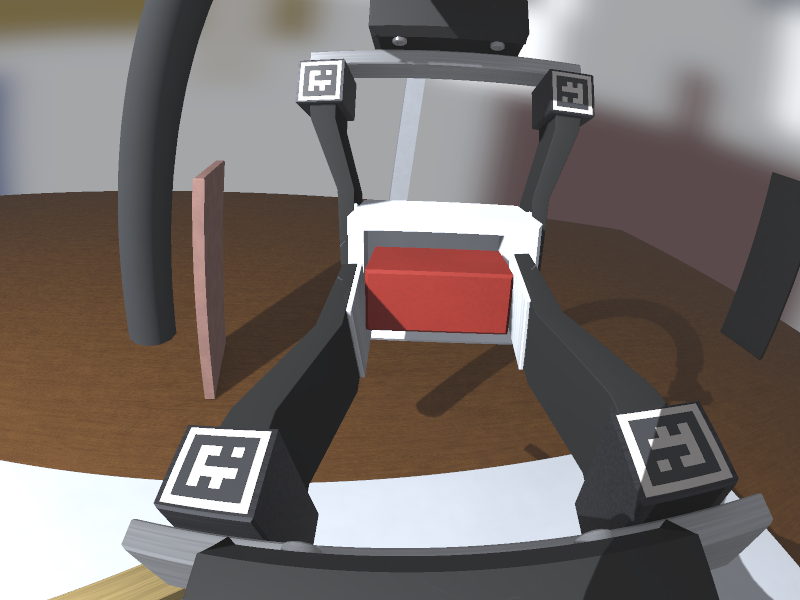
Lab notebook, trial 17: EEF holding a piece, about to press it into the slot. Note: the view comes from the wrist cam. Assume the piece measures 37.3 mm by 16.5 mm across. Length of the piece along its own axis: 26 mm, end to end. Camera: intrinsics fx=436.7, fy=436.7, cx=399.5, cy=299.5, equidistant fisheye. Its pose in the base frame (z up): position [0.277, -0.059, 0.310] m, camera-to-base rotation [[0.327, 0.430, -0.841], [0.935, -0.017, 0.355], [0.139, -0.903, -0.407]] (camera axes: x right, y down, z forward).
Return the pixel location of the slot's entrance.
(433,267)
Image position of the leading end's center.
(436,273)
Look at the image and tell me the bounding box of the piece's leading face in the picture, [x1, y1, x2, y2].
[378, 248, 495, 298]
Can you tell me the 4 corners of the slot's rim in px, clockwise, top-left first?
(363,230), (504,235), (498,303), (364,298)
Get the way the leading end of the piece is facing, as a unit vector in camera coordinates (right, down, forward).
[0.06, -0.35, 0.94]
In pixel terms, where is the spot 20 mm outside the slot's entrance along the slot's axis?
(433,288)
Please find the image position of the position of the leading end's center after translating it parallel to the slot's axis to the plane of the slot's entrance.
(436,273)
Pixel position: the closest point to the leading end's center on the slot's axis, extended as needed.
(433,267)
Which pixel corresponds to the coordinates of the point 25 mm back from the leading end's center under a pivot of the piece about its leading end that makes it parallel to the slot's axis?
(438,302)
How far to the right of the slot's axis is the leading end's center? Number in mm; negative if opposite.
0.9
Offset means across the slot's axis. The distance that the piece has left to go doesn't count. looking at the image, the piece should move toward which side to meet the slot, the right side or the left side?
the left side
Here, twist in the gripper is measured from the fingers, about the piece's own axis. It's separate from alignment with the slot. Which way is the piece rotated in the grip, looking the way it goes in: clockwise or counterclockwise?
clockwise
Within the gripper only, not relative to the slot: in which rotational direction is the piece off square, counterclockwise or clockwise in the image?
Clockwise
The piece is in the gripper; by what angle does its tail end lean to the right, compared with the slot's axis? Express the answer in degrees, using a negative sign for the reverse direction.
0
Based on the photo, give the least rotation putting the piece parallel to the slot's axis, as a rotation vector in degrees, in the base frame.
[0, 0, 0]
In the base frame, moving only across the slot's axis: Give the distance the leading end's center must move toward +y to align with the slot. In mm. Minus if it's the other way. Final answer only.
-1.2
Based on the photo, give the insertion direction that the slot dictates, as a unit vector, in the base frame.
[-0.92, 0.39, -0.06]
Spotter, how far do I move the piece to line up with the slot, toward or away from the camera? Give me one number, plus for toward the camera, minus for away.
+2.1 mm
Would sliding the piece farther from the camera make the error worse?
Yes
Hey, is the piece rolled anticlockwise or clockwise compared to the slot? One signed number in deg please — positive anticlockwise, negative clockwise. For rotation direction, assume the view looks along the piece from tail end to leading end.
0
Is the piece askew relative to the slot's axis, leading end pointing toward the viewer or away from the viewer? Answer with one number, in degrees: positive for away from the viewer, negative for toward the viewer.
0
